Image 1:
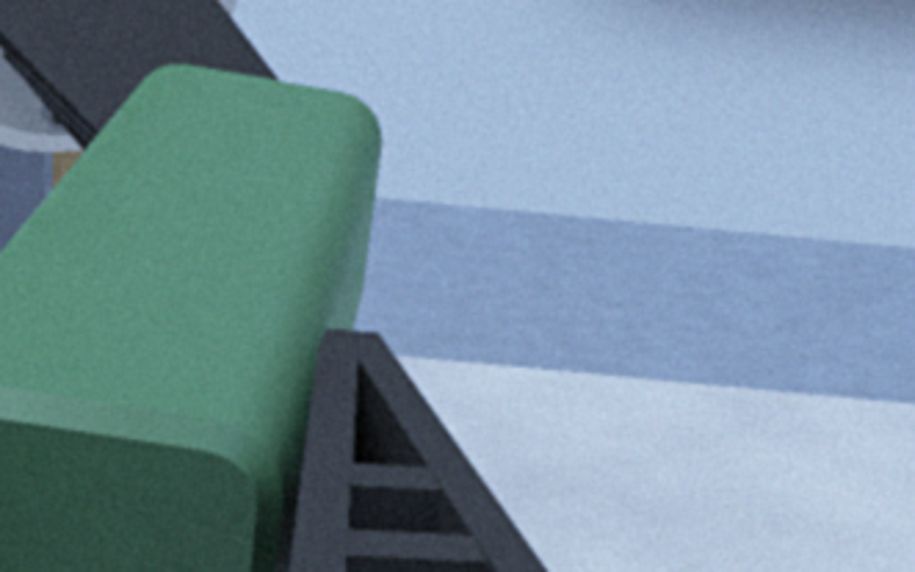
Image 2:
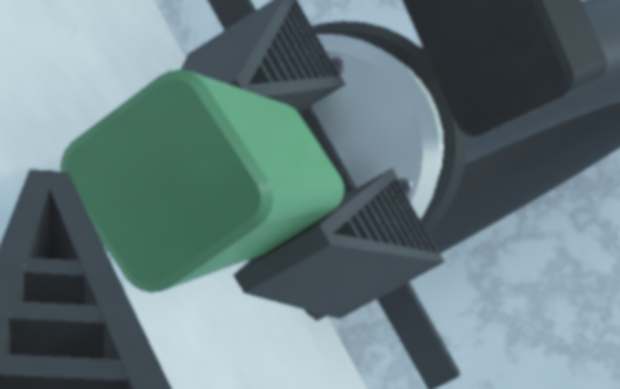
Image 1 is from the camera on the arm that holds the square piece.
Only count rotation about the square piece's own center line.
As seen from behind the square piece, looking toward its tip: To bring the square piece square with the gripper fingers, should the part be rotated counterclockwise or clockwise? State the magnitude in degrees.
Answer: Counterclockwise, 4°

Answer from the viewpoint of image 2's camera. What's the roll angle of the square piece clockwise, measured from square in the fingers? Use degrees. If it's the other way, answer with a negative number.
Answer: -4

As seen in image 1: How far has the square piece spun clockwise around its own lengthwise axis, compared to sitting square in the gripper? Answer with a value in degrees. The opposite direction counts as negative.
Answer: 4

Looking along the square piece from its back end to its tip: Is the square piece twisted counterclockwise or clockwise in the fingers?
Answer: Clockwise
